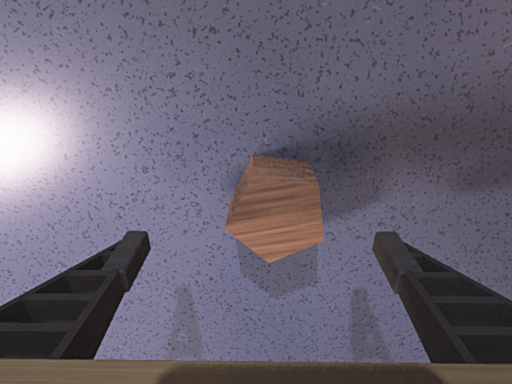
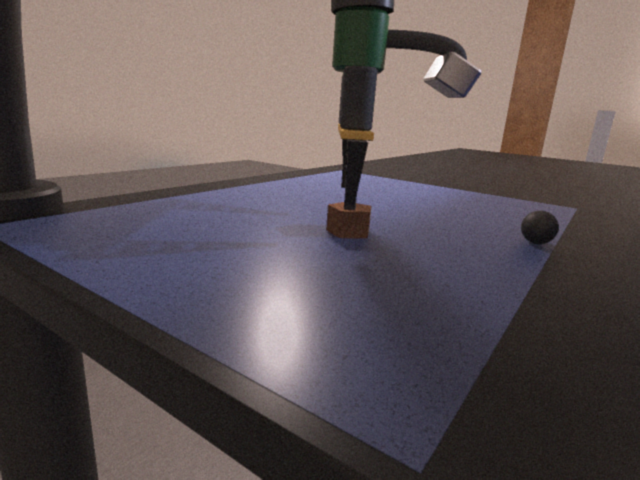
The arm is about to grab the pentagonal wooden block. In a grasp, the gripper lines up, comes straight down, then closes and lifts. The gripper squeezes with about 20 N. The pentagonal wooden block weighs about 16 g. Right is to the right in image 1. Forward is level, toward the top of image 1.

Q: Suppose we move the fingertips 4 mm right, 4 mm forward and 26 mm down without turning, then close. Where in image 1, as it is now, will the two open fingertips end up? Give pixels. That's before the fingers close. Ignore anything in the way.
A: (174, 197) and (364, 198)

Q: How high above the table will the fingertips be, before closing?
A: 5 mm

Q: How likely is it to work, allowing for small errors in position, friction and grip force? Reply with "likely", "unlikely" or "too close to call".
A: likely

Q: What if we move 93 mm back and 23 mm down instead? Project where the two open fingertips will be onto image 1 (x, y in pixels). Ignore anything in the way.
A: (187, 343) and (332, 345)

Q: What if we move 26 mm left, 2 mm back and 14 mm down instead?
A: (101, 223) and (300, 223)

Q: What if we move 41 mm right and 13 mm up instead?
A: (256, 262) and (506, 264)

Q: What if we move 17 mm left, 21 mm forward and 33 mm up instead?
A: (29, 251) and (364, 252)

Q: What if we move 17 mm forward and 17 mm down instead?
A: (156, 180) and (366, 180)

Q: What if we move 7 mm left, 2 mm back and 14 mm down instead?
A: (145, 224) and (345, 224)
